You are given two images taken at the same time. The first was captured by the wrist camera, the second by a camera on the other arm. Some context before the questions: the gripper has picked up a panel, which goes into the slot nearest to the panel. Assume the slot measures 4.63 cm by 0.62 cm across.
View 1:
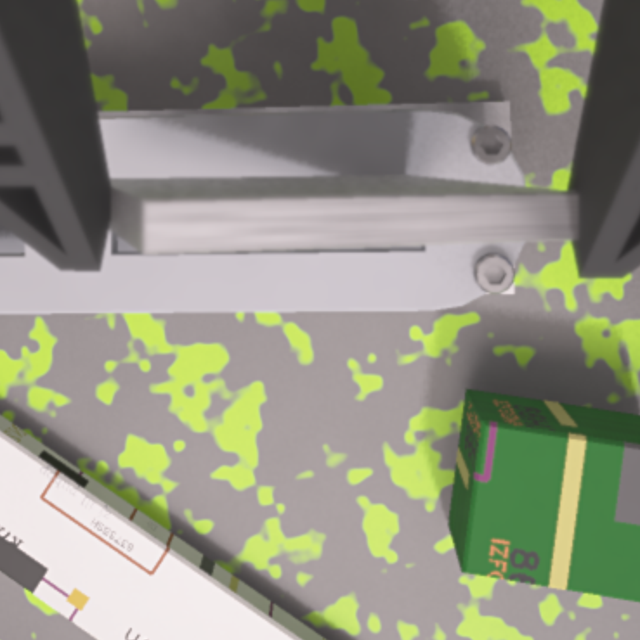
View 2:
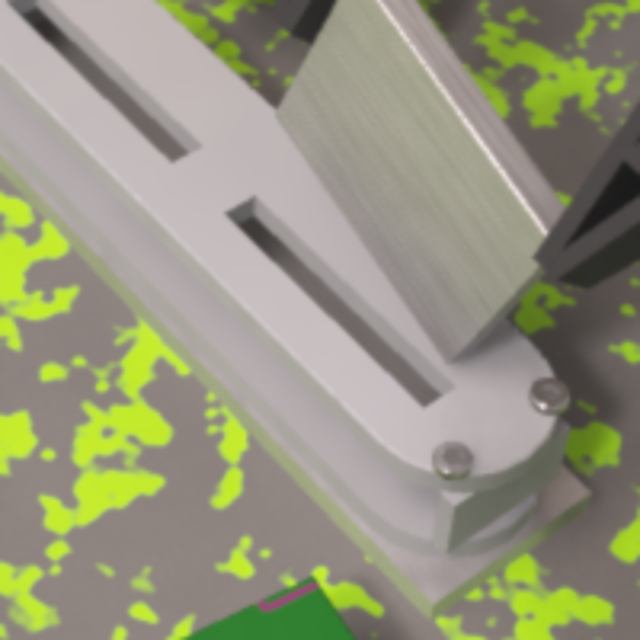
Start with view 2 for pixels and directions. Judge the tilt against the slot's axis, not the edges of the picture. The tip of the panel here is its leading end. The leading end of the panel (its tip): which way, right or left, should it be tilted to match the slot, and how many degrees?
Right, 14.2°

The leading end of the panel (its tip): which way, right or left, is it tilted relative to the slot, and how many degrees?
Left, 14.2°

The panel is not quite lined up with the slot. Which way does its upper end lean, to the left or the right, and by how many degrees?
To the right, 14.2°

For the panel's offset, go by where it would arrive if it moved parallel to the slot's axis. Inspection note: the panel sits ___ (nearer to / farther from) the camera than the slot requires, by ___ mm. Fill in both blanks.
Farther from, 4.7 mm

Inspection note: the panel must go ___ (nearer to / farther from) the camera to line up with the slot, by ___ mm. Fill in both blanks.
Nearer to, 4.7 mm

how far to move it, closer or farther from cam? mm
closer, 4.7 mm

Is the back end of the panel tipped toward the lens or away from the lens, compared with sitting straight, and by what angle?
Toward the lens, 15.2°

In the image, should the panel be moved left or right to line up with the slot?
Left

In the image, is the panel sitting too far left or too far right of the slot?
Right
